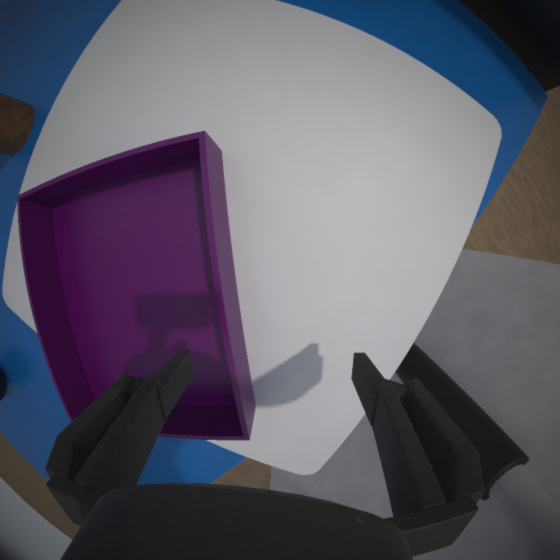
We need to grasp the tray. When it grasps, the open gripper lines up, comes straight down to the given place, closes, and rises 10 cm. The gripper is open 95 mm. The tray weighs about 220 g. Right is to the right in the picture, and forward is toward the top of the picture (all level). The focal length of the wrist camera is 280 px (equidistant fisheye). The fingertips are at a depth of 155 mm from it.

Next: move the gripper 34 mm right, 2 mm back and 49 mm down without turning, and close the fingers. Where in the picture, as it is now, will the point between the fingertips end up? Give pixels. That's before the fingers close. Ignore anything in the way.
(320, 339)

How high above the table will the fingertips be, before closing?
10 mm

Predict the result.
A finger hits the tray on the way in.

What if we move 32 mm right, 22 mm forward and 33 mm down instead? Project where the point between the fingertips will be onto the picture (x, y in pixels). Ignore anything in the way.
(321, 314)

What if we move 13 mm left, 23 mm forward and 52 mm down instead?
(257, 305)
